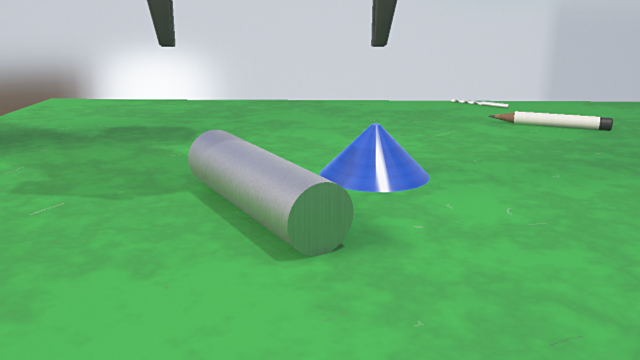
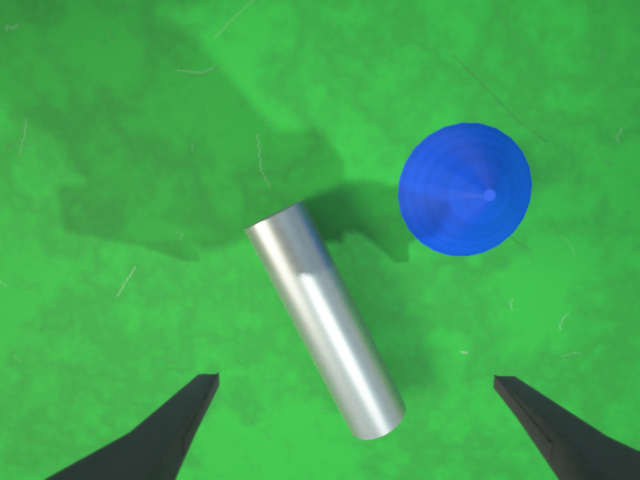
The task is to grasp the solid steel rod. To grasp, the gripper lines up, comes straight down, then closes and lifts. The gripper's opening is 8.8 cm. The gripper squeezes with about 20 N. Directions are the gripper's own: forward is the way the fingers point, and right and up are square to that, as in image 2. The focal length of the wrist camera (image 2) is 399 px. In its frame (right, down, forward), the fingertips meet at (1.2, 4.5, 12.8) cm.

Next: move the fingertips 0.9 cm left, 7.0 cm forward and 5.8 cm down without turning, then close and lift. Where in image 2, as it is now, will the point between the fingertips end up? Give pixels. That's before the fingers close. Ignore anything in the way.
(326, 412)

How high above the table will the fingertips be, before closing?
0.8 cm

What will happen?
A finger catches its edge, and pushes it aside.
